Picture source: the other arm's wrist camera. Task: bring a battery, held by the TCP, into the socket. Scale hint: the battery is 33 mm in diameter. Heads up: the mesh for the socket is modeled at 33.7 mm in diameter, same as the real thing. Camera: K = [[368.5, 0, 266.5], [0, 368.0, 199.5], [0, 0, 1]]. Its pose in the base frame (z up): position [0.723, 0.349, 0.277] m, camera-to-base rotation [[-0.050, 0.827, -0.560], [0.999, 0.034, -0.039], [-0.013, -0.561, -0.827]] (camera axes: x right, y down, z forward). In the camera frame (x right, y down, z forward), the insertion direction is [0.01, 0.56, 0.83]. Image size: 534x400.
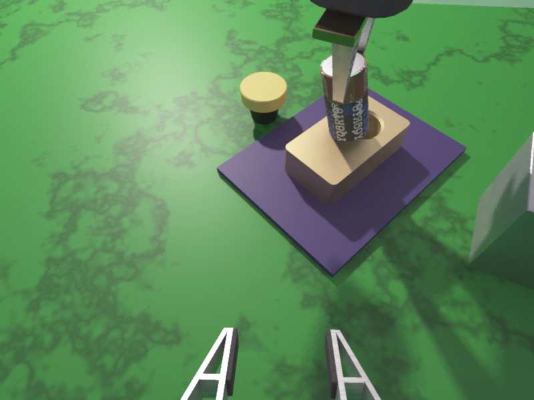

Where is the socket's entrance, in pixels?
(361, 123)
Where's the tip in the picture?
(348, 127)
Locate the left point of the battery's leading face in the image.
(329, 127)
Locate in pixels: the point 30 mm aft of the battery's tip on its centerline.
(346, 98)
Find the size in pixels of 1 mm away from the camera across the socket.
0.8
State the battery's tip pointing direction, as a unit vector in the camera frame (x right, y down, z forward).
[0.24, 0.60, 0.77]
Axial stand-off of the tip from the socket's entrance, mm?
4 mm
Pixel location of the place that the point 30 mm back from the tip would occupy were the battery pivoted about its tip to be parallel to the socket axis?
(355, 99)
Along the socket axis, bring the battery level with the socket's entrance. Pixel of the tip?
(347, 130)
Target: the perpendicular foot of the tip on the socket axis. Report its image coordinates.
(362, 120)
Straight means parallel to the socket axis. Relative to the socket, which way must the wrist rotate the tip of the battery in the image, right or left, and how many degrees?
Left, 13 degrees
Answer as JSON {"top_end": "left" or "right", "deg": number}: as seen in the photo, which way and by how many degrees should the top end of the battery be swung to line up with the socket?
{"top_end": "right", "deg": 13}
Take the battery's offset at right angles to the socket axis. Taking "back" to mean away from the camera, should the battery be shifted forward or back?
back
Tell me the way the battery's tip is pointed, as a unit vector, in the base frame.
[0.05, 0.23, -0.97]
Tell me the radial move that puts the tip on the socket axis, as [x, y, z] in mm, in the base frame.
[-9.3, 12.6, 0.0]
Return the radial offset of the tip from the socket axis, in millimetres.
16 mm
